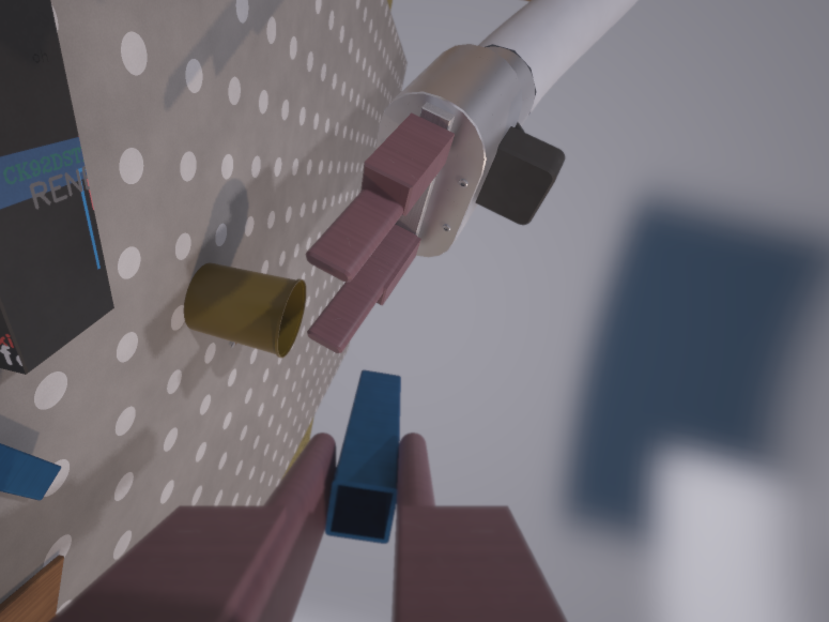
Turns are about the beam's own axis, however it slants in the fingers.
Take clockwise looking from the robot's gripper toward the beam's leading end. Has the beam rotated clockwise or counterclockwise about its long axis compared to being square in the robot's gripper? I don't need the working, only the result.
clockwise
